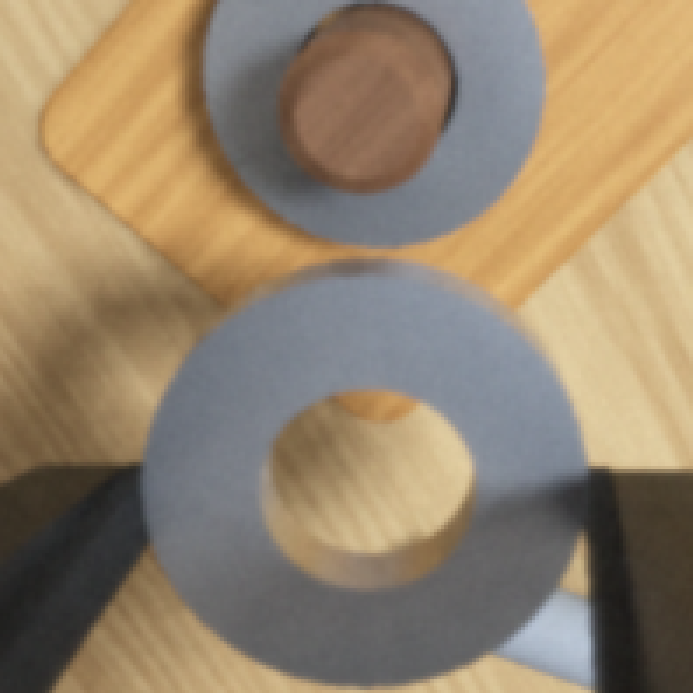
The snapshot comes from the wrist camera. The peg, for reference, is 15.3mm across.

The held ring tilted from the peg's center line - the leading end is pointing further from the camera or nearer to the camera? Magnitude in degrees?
6 degrees further
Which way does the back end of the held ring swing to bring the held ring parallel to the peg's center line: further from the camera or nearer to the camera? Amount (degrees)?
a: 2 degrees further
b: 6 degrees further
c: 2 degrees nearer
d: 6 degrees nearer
b
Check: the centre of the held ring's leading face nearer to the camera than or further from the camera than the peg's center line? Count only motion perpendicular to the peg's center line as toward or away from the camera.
further
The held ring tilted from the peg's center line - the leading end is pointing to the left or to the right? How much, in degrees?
1 degree left
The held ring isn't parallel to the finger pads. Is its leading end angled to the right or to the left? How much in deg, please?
5 degrees left
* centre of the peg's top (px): (357, 118)
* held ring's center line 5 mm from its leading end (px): (370, 482)
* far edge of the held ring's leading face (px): (312, 639)
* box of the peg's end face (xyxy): [295, 56, 418, 178]
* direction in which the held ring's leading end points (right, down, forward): [-0.08, -0.27, 0.96]
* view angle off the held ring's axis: 21 degrees
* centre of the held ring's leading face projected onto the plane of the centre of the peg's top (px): (391, 375)
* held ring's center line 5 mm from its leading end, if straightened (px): (366, 487)
